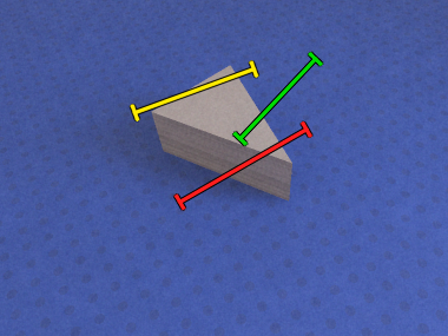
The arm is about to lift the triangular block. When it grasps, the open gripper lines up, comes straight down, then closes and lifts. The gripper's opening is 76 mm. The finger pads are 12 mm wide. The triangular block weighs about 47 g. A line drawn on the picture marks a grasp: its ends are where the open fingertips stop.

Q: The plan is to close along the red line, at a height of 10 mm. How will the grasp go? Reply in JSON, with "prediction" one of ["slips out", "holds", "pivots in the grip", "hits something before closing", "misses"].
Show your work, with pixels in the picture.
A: Open fingertips: [179, 202] and [306, 129]
Way in: clear.
The fingers overlap it by 20 mm from their tips.
Width at the pads: 22 mm
Once gripped, the pads press on it about 20° from head-on.
Weight: about 47 g
Center of mass: [224, 130], 21 mm horizontally from the middle of where it's gripped
The pads can hold that.
Answer: {"prediction": "holds"}
